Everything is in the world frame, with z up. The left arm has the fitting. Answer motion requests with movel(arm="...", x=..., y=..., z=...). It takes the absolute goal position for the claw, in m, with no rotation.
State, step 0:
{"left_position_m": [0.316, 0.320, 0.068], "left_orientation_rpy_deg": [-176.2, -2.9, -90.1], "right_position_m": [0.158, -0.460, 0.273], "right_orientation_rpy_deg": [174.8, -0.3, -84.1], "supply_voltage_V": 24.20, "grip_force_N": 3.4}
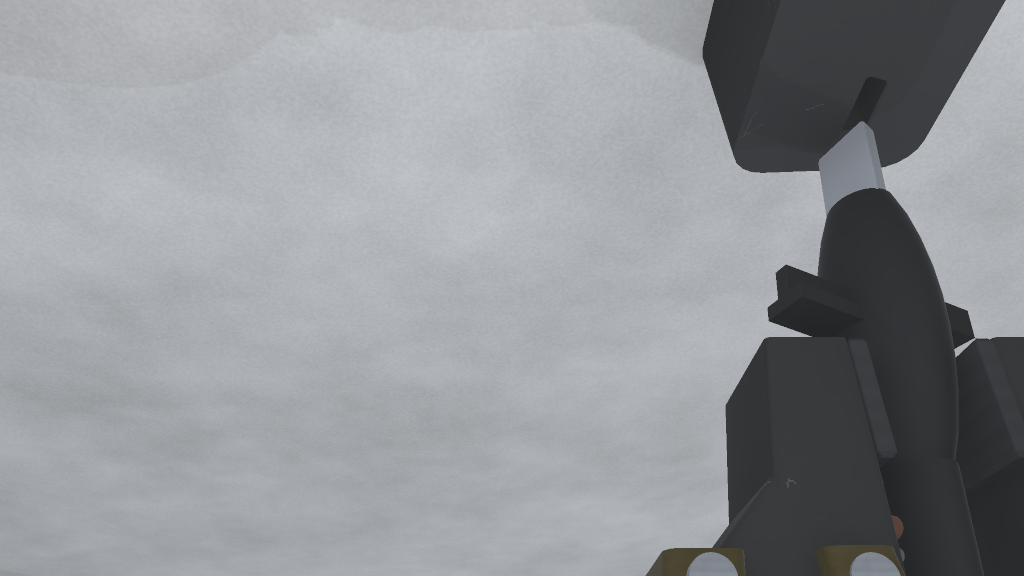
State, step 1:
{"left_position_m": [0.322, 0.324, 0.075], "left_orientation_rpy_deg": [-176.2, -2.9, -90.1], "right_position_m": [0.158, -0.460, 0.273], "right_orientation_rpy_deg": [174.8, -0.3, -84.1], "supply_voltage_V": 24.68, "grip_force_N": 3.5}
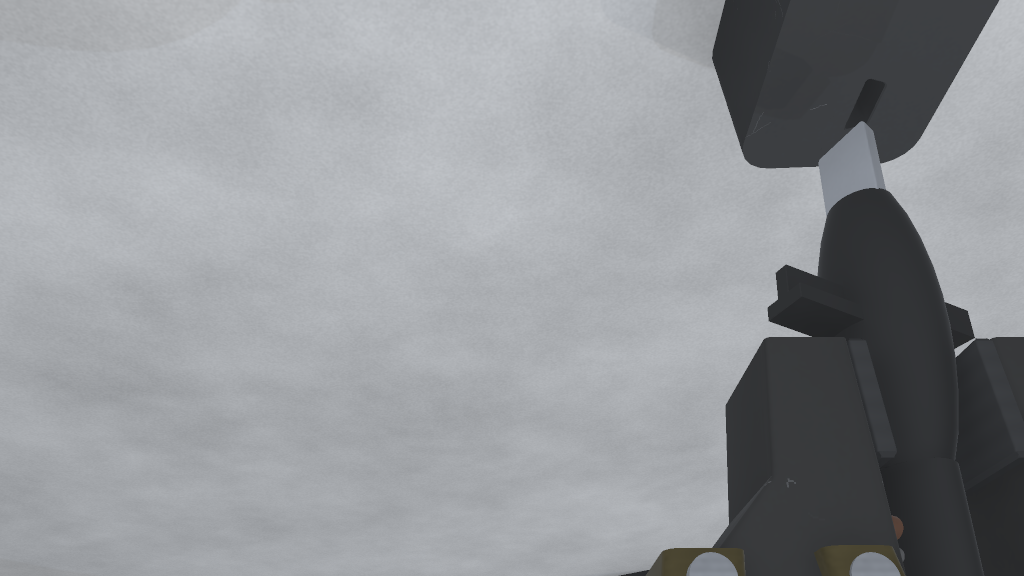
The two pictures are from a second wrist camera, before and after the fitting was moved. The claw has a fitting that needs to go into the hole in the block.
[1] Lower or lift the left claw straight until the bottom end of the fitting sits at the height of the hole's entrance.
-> movel(arm="left", x=0.322, y=0.324, z=0.066)
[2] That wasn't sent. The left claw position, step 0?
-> [0.316, 0.320, 0.068]
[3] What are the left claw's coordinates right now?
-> [0.322, 0.324, 0.075]
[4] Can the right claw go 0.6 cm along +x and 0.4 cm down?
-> movel(arm="right", x=0.164, y=-0.460, z=0.269)
